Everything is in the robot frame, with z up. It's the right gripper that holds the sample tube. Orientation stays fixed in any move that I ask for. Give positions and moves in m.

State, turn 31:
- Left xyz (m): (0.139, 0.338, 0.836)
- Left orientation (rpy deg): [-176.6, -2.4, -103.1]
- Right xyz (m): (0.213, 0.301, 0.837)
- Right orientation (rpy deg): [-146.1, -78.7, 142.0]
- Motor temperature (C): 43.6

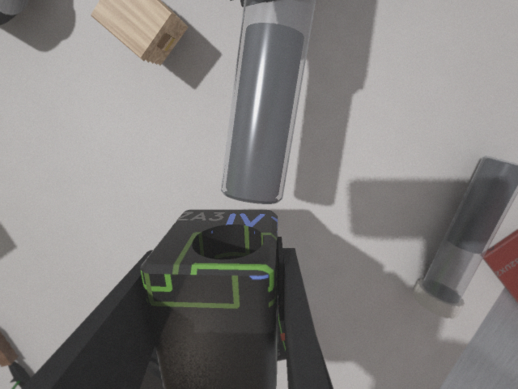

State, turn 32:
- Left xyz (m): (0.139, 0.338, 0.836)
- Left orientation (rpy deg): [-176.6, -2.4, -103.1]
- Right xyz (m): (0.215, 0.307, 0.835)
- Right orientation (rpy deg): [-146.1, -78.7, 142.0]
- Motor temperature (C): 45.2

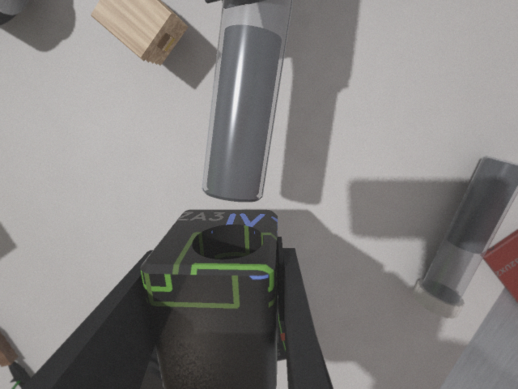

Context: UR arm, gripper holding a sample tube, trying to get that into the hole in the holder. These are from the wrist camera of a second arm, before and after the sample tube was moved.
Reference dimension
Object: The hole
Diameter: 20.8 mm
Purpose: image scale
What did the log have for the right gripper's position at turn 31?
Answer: (0.213, 0.301, 0.837)

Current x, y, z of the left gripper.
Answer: (0.139, 0.338, 0.836)

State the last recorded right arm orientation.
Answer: [-146.1, -78.7, 142.0]
